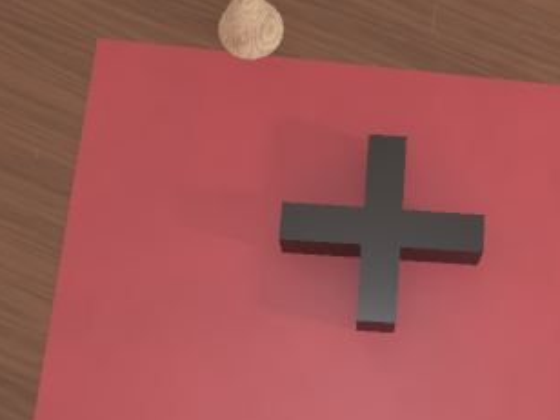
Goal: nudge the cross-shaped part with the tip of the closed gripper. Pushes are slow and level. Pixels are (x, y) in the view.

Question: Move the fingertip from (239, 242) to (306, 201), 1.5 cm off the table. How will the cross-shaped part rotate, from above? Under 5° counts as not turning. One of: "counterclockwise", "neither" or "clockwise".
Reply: clockwise
